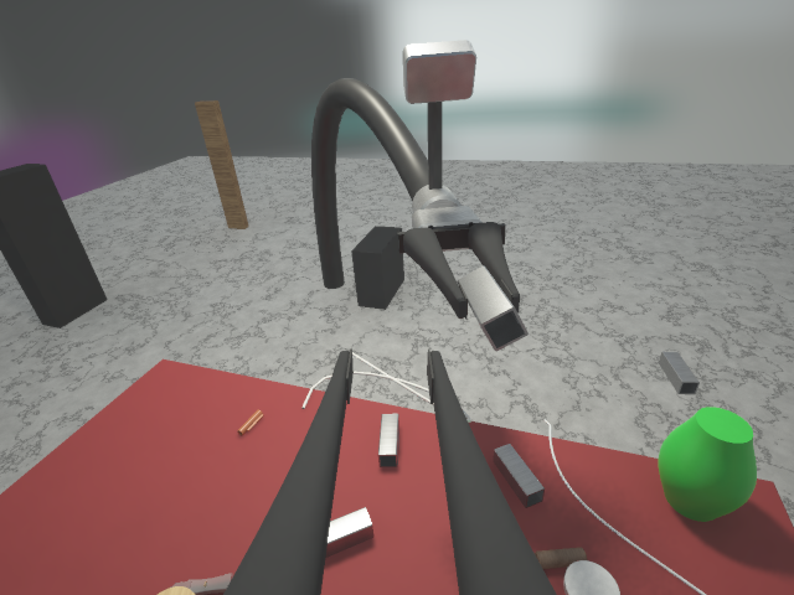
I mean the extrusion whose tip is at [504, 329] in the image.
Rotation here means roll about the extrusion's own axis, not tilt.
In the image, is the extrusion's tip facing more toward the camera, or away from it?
Toward
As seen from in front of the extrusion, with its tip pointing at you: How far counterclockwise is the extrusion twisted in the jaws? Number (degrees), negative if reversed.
27
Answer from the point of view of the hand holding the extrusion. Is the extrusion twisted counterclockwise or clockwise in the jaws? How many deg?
Clockwise, 27°
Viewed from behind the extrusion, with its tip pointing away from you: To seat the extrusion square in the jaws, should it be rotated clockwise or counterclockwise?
Counterclockwise
